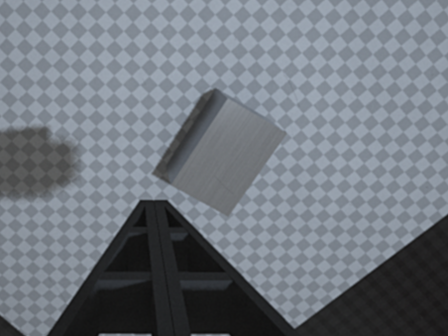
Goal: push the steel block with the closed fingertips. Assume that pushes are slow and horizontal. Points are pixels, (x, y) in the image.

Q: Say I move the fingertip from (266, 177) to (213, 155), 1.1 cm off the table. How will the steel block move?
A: It slides, and turns clockwise by about 35° (seen from above).
